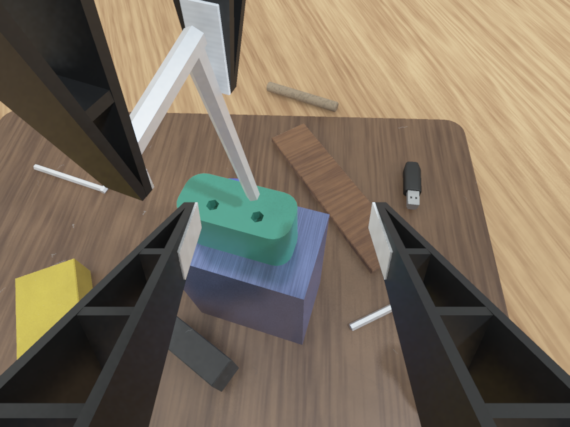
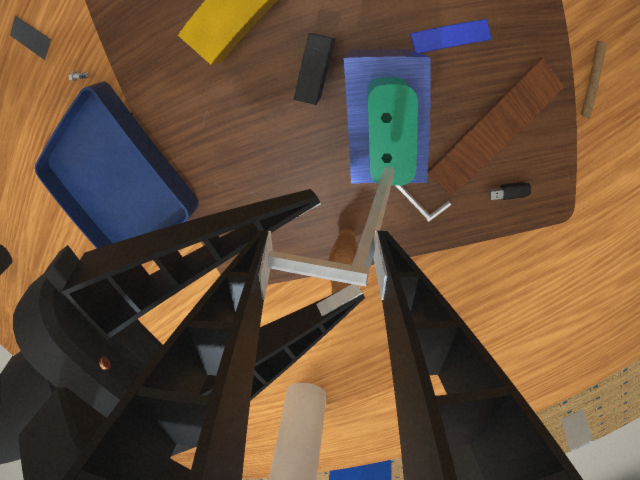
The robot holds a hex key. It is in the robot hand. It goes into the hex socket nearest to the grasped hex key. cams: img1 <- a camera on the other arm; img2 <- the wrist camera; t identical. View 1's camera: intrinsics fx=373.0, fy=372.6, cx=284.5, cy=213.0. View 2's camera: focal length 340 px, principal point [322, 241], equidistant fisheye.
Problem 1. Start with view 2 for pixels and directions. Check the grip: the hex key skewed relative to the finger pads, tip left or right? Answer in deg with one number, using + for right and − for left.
16
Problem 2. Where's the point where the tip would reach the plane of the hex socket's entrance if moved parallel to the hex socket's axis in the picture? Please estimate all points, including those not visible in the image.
[386, 158]
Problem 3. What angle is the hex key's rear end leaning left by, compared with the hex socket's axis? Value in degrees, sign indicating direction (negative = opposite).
10
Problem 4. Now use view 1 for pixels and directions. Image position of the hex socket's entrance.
[257, 216]
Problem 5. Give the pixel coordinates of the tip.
[253, 195]
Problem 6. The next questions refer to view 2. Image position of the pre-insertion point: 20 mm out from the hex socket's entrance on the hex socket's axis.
[389, 175]
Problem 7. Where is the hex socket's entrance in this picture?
[386, 158]
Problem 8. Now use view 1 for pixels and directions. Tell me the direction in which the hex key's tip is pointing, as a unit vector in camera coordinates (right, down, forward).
[0.09, 0.36, 0.93]
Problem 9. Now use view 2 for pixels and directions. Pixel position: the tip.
[389, 170]
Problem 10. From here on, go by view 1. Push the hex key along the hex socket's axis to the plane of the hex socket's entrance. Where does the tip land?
[257, 216]
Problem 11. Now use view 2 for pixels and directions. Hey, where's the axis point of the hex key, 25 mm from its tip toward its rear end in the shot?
[381, 197]
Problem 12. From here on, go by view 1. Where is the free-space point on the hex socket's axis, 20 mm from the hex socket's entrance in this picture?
[251, 187]
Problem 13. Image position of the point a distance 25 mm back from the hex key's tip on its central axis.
[238, 160]
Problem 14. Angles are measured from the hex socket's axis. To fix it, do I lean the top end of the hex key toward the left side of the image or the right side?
Right side
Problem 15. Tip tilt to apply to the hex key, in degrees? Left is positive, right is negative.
+5°
